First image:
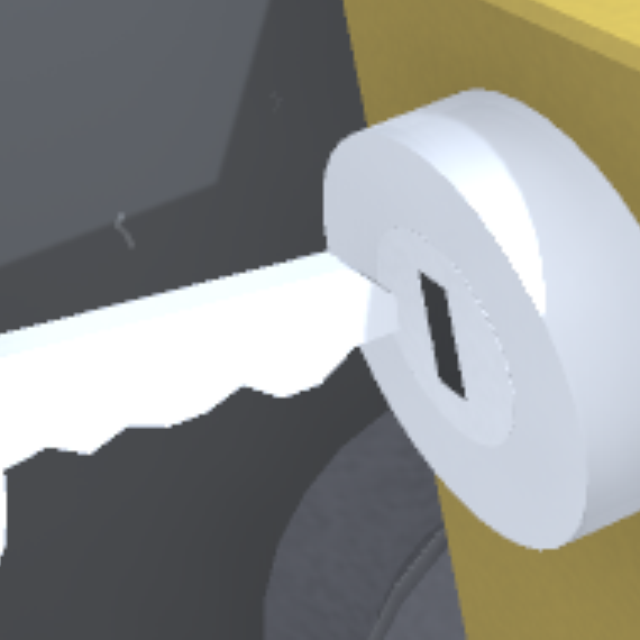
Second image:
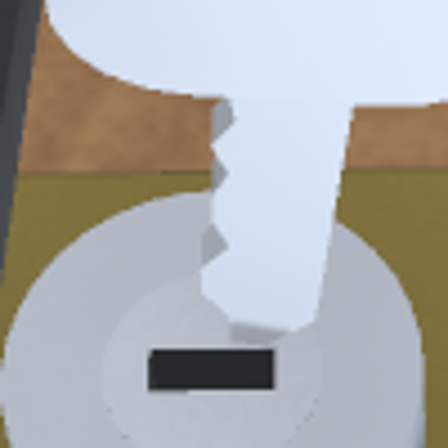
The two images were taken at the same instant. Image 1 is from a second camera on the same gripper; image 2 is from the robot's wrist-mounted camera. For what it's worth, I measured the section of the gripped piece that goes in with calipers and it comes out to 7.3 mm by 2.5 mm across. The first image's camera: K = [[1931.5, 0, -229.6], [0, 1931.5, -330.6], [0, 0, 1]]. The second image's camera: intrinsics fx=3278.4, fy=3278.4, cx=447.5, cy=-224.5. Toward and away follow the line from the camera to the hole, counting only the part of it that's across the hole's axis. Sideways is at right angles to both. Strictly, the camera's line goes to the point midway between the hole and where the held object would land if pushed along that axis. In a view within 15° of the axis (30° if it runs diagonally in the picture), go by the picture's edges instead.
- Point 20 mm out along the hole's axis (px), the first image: [151, 456]
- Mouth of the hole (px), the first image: [442, 335]

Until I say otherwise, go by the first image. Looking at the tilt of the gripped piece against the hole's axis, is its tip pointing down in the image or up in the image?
Down

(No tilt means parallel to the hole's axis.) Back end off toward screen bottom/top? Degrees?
Toward screen top, 6°
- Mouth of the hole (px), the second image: [212, 370]
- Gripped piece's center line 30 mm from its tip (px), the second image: [293, 32]

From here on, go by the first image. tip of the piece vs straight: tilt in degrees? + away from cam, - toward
+4°

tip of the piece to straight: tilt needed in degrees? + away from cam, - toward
-4°
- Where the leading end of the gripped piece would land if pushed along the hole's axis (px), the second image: [251, 347]

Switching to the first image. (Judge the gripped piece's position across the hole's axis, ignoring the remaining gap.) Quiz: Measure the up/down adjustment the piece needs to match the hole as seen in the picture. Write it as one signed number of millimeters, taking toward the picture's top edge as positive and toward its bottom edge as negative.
-3 mm

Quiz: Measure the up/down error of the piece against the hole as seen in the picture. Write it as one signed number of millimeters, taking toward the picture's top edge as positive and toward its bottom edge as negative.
+3 mm
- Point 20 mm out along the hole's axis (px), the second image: [191, 190]
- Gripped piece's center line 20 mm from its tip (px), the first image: [85, 383]
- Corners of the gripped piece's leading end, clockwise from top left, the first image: [373, 279], [396, 296], [398, 330], [375, 312]
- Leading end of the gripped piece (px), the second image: [249, 325]
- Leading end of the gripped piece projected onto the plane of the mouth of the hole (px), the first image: [421, 290]
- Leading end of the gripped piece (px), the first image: [385, 304]
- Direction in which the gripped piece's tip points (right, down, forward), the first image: [0.96, -0.15, 0.24]

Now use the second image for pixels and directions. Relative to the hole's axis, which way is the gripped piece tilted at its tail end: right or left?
Right

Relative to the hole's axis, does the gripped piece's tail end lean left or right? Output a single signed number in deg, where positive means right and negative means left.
7
